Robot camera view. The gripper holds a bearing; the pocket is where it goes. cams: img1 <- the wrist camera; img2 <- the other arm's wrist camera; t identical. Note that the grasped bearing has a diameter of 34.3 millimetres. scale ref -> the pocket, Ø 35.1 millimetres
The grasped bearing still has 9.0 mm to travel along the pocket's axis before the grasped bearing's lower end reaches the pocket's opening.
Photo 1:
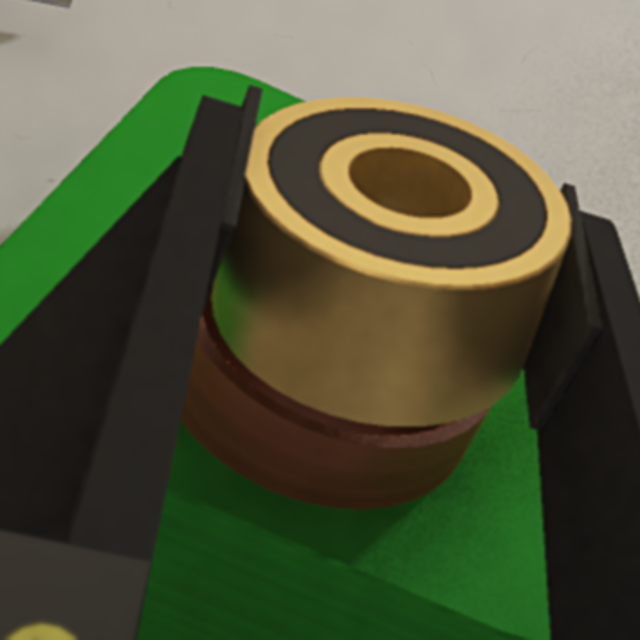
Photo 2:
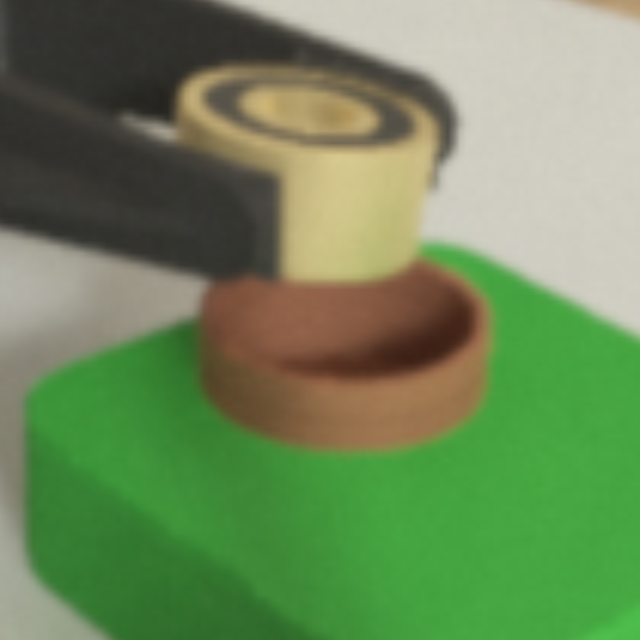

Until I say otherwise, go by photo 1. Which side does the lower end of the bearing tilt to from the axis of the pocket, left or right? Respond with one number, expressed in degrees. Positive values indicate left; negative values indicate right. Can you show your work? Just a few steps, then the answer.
Lower end at (373, 312)
10 mm back along its center line: (394, 237)
If it were straight, that would be at (407, 242)
The difference has a component of 13.7 px left
At about 9.6 px/mm, that's 13.7 / 9.6 = 1.4 mm
Its back end leans asin(1.4 / 10) = 8° that way, so its lower end points right
=> -8
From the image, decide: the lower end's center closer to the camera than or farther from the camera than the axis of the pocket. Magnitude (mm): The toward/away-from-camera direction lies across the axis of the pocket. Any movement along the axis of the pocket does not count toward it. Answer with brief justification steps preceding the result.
Photo 1: lower end at (373, 312), pocket at (347, 318)
Photo 2: lower end at (291, 229), pocket at (345, 310)
Let g be the gap along the axis, d the offset away from photo 1's camera, and s the offset to the right in photo 1
s ≈ 2.3 mm
In photo 1 it looks 1.6 mm out along the axis: 0.79 g + 0.61 d - 0.01 s = 1.6
In photo 2 it looks 10.5 mm out along the axis: 0.87 g - 0.36 d - 0.32 s = 10.5
Solving: g = 9.1 mm, d = -9.2 mm
=> 9.2 mm closer
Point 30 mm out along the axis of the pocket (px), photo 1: (445, 112)
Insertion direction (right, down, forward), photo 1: [-0.40, 0.81, 0.43]
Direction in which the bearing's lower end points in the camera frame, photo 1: [-0.27, 0.86, 0.44]
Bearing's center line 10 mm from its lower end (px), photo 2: (302, 160)
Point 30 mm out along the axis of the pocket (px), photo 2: (355, 105)
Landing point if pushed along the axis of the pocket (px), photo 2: (289, 288)
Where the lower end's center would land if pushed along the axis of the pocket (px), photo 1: (344, 372)
